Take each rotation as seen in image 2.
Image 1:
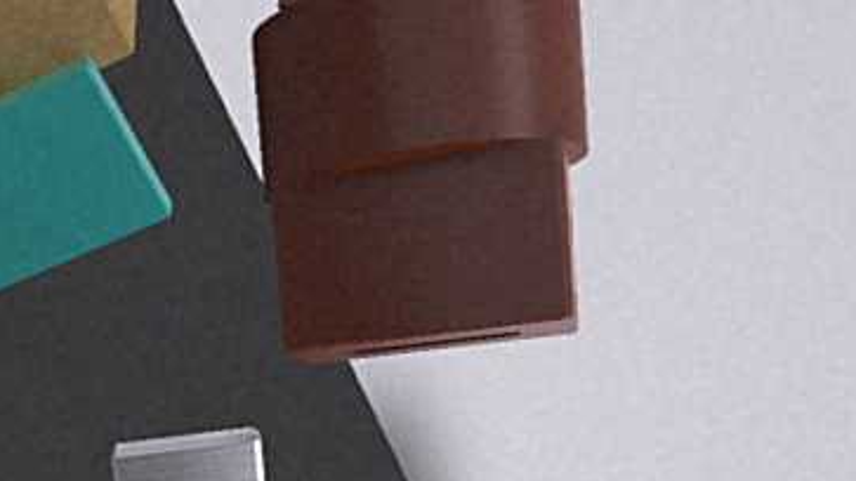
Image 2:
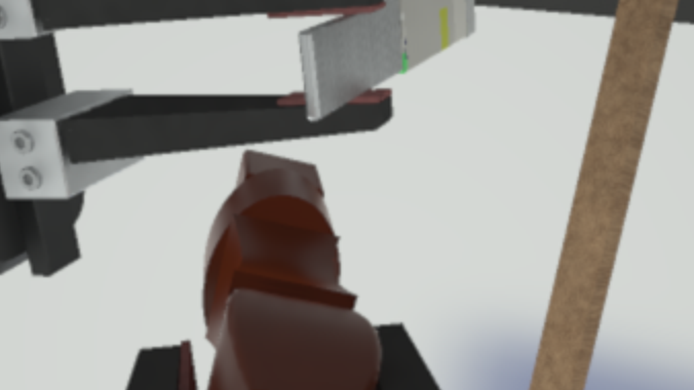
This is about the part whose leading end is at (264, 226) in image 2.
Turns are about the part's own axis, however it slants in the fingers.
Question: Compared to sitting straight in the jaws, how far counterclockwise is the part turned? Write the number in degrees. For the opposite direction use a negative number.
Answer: -18
